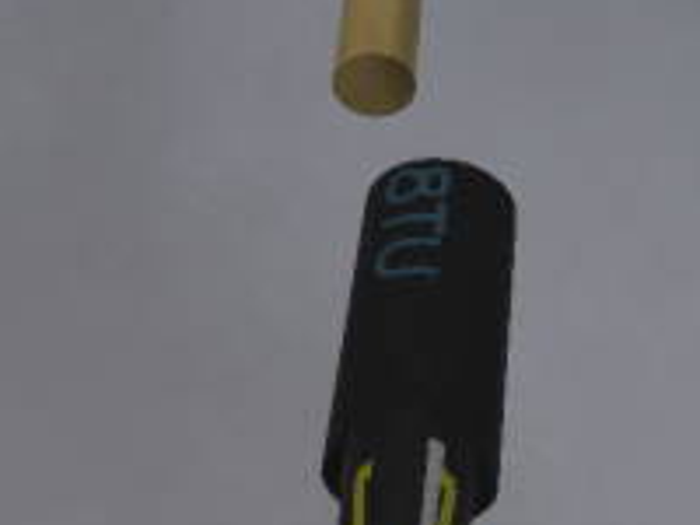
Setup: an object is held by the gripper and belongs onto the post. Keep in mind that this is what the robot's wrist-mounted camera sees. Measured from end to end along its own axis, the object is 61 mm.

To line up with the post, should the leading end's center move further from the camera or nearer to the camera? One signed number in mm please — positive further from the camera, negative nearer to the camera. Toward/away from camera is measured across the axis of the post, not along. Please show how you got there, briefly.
Leading end at x=440, y=209, post at x=373, y=85
Gap along the axis ≈ 8.0 mm
Pushed straight on, it lands at x=444, y=131
Its miss has a component of 41.0 px further from the camera
Scale that way ≈ 9.95 px/mm
Offset = 41.0 / 9.95 = 4.1 mm
Answer: -4.1
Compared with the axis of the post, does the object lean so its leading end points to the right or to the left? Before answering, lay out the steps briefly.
Leading end at x=440, y=209
20 mm back along its center line: x=413, y=443
If it were straight, that would be at x=429, y=443
The difference has a component of 15.5 px to the left
At about 16.12 px/mm, that's 15.5 / 16.12 = 1.0 mm
Its rear end leans asin(1.0 / 20) = 3° that way, so its leading end points to the right
Answer: right
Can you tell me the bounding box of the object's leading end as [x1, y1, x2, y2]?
[366, 155, 517, 259]
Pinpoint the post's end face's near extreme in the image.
x=375, y=53
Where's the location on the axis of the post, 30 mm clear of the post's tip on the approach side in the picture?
x=339, y=425
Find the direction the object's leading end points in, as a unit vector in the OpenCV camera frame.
[0.13, -0.75, 0.65]
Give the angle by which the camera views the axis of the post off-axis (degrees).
42
